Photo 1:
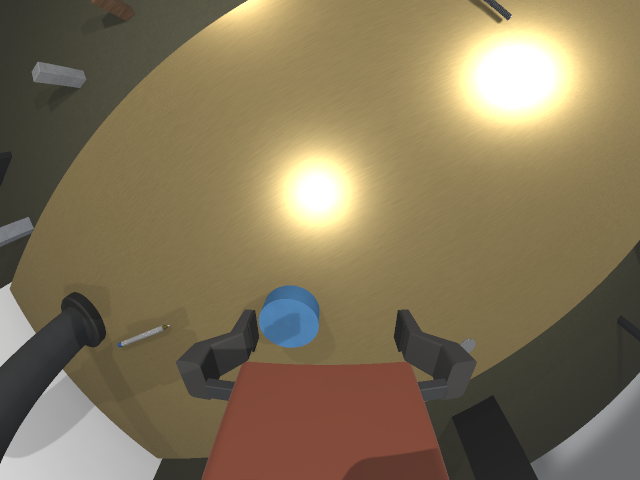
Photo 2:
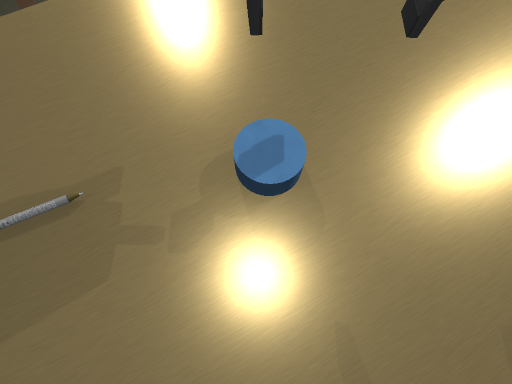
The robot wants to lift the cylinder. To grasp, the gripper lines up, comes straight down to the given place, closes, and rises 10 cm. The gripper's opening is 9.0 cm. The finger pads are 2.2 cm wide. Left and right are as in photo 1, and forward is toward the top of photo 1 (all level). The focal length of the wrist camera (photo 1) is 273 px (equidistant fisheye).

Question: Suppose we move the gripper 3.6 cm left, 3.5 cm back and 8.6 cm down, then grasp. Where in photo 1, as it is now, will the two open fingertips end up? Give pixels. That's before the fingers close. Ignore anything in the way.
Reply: [245, 301] and [335, 302]

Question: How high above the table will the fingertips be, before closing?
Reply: 1.5 cm

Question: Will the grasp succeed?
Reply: Yes

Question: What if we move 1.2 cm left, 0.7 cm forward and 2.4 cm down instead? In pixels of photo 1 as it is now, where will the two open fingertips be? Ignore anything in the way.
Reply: [247, 295] and [373, 296]

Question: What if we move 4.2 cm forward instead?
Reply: [250, 265] and [403, 265]
